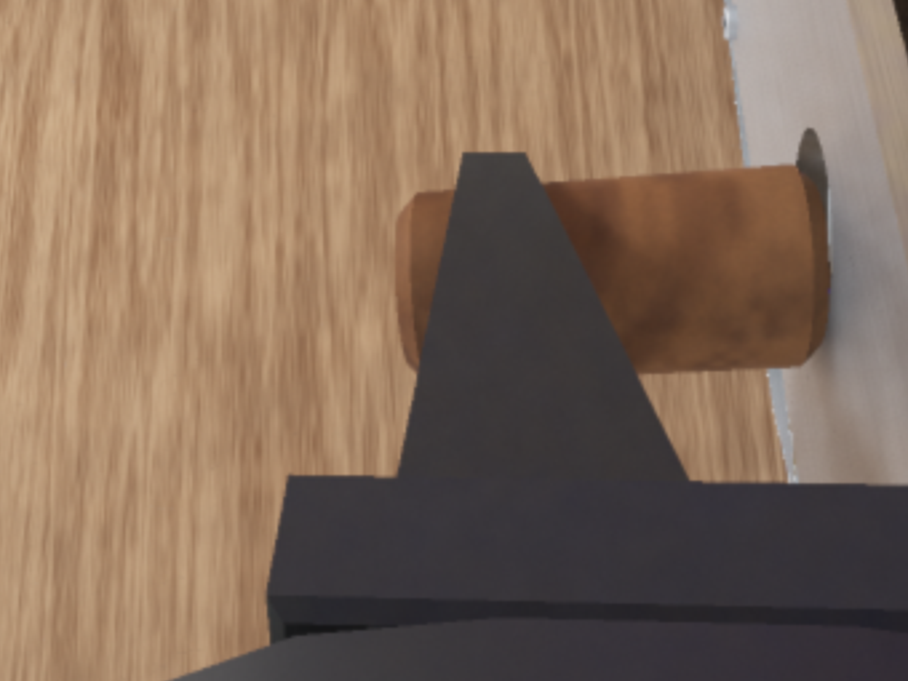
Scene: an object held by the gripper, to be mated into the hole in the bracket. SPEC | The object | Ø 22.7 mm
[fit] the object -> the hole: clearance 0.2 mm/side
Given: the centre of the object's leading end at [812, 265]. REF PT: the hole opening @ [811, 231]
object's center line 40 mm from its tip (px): [455, 286]
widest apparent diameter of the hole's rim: 206 px
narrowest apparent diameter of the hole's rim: 39 px
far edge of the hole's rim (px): [793, 234]
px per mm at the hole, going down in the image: 8.9
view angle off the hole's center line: 80°
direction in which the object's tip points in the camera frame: [0.98, -0.05, -0.18]
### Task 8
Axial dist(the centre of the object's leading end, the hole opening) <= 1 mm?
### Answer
yes
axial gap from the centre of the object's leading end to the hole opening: 0.02 cm
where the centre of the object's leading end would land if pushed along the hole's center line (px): [814, 265]
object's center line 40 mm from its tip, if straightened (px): [455, 286]
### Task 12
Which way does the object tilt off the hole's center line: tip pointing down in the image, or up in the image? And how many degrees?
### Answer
0°
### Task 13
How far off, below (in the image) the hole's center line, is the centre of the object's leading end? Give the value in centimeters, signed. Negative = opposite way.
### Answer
+0.38
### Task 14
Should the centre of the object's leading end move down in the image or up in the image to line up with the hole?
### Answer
up
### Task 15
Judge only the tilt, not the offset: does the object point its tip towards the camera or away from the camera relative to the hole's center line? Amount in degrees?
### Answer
0°
